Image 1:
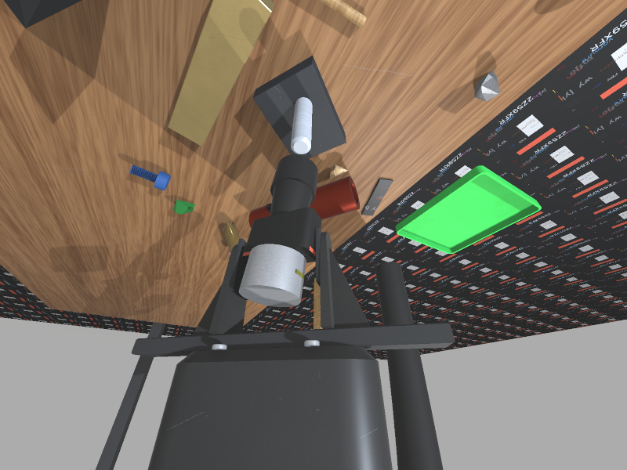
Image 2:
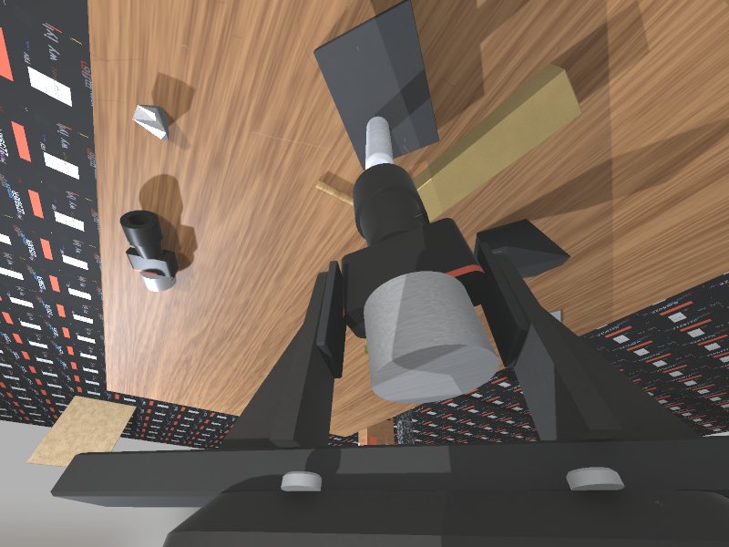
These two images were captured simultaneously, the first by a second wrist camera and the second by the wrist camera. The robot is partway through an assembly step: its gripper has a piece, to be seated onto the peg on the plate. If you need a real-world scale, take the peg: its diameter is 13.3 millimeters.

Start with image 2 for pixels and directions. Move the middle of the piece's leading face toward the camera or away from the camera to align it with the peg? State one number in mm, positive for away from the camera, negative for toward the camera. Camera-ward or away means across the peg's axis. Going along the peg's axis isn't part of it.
0

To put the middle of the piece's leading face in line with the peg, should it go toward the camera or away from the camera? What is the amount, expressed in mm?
0 mm

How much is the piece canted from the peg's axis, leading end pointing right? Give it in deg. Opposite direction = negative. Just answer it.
-6

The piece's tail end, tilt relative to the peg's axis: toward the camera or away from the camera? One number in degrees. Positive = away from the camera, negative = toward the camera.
-1
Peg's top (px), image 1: (300, 147)
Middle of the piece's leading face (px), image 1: (297, 171)
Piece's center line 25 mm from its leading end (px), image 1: (290, 203)
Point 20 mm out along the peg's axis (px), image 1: (299, 167)
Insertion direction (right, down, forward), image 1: [0.01, -0.81, 0.58]
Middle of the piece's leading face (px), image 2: (383, 193)
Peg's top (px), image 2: (379, 168)
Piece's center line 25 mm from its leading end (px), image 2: (393, 230)
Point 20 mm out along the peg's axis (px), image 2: (380, 191)
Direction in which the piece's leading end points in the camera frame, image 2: [-0.09, -0.70, 0.71]
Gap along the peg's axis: 23 mm
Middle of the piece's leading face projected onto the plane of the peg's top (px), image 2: (381, 167)
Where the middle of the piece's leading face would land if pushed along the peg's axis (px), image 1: (299, 148)

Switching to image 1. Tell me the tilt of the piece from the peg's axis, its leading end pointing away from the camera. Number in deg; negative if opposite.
-2

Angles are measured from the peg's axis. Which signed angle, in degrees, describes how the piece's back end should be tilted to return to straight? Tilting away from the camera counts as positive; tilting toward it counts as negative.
-2°
